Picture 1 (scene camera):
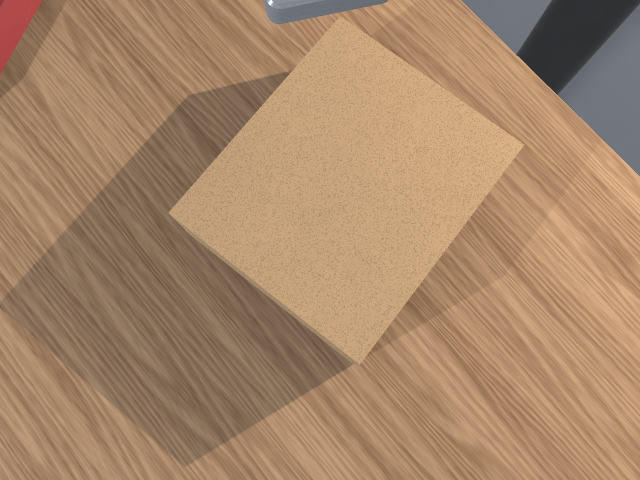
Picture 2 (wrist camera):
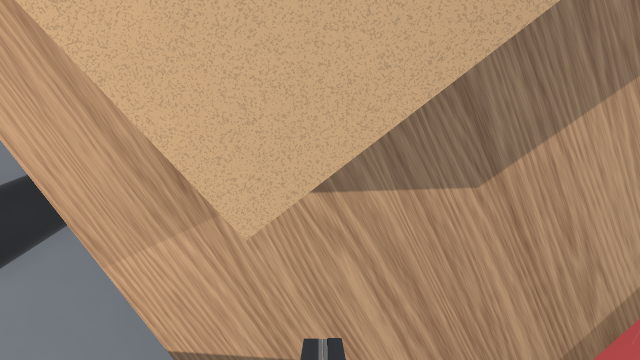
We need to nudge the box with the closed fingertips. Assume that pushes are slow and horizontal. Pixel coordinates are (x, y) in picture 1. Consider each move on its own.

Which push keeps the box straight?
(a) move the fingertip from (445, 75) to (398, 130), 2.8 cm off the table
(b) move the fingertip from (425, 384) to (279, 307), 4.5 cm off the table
(a)
